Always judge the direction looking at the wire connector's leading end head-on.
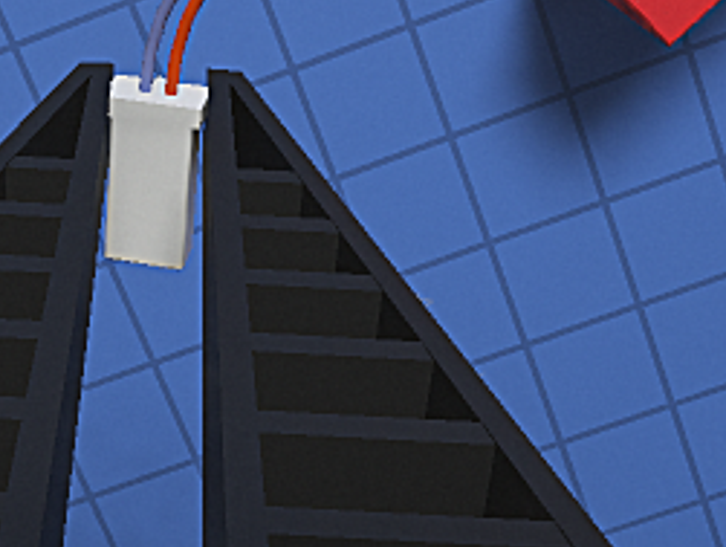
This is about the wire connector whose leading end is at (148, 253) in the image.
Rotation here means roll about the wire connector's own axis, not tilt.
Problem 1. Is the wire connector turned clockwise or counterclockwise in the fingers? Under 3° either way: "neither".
counterclockwise
